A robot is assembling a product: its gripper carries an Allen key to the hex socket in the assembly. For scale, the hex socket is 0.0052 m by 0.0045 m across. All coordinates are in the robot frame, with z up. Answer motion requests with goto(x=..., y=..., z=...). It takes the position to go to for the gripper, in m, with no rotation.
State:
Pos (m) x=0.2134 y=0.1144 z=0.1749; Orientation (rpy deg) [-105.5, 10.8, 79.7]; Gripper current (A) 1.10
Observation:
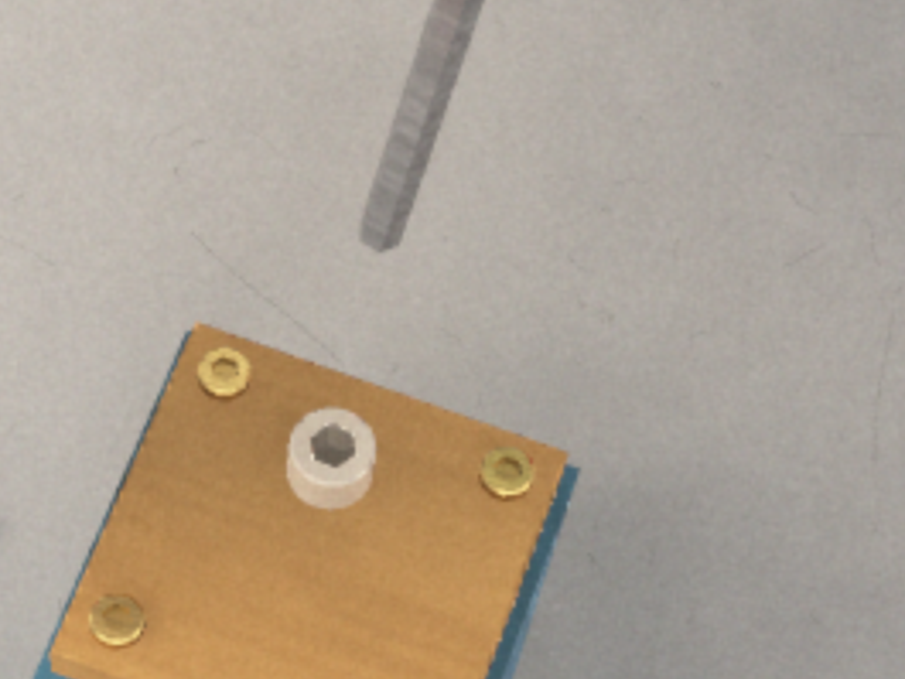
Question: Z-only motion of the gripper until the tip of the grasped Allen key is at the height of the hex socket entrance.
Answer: goto(x=0.2134, y=0.1144, z=0.1358)
